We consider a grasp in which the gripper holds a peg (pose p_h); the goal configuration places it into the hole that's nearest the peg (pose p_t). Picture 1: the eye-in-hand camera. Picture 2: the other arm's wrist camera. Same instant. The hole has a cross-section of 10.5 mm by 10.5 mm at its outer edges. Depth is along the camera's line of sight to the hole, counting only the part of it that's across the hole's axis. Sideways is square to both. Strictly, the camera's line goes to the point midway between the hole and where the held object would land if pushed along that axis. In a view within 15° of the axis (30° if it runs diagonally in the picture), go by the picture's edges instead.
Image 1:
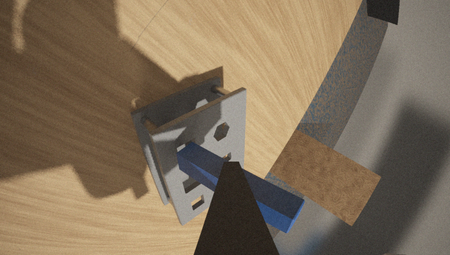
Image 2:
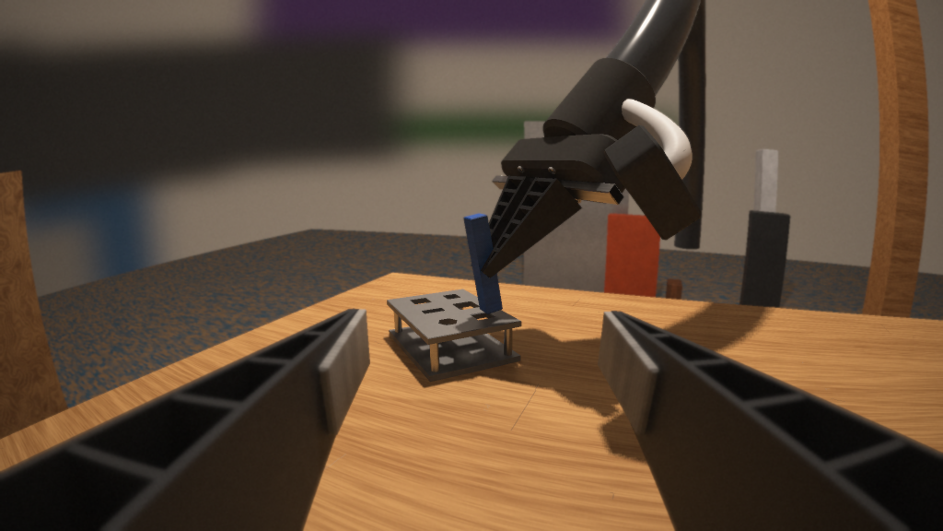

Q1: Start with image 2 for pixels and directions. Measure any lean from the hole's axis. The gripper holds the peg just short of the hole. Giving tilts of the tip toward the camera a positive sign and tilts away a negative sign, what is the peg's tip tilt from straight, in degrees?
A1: -4°
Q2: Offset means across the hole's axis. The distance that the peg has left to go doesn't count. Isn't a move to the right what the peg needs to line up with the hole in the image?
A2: No
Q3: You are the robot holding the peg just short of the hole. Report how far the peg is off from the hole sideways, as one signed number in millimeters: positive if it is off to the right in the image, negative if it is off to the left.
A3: +5 mm
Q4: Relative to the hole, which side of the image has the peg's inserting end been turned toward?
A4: Right
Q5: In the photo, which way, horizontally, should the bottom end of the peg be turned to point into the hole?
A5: Left
